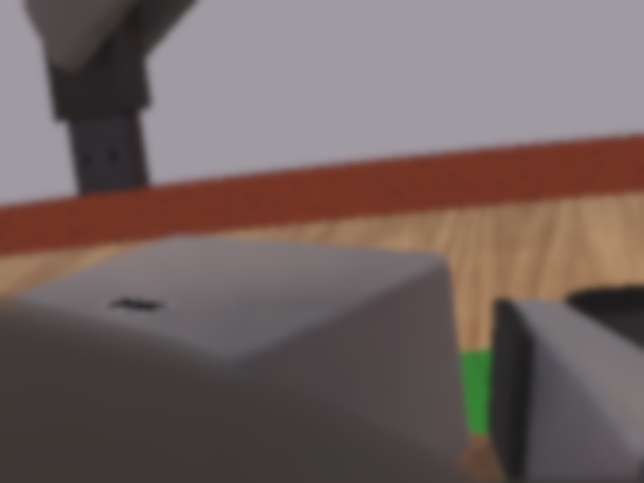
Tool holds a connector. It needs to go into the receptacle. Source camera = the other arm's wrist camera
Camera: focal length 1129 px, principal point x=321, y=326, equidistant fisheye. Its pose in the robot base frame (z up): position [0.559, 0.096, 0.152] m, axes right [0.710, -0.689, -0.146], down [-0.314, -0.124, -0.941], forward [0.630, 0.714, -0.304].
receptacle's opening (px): x=136, y=305
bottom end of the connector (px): x=114, y=191
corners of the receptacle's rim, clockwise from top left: x=103, y=306, x=124, y=298, x=171, y=304, x=149, y=313
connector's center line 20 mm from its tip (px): x=95, y=66
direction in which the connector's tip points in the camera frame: [0.13, 0.97, 0.23]
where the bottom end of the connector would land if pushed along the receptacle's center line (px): x=136, y=305
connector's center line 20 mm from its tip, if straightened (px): x=91, y=67

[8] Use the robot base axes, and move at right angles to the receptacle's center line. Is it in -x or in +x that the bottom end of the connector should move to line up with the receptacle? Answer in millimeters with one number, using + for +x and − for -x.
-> 0.0

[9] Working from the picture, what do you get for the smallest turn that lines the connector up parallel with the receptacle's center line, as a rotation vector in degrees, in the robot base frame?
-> [3, -4, 0]

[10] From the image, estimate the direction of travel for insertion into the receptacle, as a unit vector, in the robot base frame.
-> [0.00, 0.00, -1.00]

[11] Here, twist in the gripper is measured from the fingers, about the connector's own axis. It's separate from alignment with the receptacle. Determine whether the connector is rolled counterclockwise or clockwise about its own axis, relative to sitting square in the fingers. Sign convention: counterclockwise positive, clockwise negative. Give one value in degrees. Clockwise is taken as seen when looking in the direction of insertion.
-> +9

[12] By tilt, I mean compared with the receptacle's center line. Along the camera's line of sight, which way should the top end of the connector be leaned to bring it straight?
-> Toward the camera

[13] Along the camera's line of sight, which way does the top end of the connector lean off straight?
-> Away from the camera

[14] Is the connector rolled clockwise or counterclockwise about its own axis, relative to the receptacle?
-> counterclockwise

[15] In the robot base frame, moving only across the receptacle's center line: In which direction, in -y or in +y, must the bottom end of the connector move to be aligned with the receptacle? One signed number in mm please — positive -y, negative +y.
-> +0.1

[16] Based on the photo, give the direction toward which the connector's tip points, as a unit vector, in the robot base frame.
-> [-0.07, -0.04, -1.00]

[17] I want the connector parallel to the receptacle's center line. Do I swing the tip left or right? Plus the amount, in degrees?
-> right, 2°
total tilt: 5°
